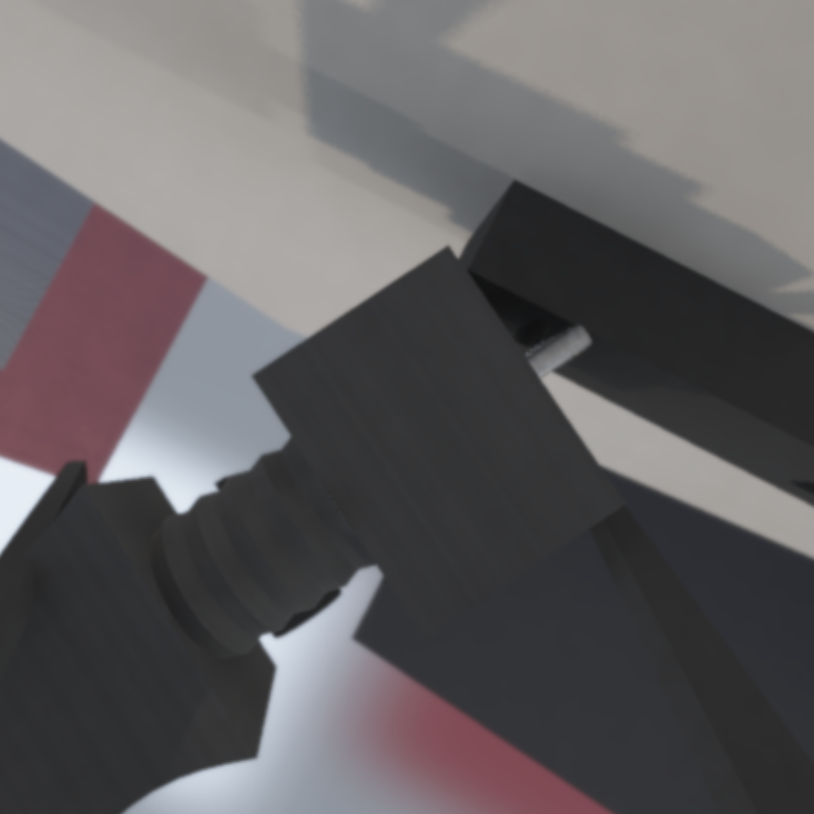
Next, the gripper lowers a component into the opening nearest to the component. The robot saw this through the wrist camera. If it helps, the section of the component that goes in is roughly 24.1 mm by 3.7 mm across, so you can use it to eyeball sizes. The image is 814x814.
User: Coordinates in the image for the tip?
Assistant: (568, 341)
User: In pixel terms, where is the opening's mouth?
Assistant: (535, 336)
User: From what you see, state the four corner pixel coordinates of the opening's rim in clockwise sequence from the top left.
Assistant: (505, 335), (535, 318), (569, 336), (534, 351)
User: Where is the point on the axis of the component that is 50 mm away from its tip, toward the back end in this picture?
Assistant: (304, 518)
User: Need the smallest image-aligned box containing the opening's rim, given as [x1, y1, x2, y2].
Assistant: [505, 318, 569, 351]
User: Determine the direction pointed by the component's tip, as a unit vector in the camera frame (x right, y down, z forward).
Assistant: [0.83, -0.55, 0.04]
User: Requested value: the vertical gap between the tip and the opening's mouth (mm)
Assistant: 1.0 mm
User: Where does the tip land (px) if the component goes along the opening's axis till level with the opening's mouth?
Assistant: (571, 335)
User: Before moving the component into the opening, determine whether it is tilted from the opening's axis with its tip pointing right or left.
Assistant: right
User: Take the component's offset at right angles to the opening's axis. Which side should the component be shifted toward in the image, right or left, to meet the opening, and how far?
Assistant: Left, 5.2 mm
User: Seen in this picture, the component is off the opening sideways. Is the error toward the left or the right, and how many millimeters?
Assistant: Toward the right, 5.2 mm
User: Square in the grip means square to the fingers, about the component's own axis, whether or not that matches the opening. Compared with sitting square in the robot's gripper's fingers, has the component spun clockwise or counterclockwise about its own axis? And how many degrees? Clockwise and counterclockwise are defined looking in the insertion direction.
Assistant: 0°
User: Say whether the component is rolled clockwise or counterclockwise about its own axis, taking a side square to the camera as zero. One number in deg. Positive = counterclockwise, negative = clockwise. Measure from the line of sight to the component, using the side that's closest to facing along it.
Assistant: -2
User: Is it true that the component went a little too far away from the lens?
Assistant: No
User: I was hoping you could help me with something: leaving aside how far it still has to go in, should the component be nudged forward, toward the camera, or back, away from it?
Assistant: back
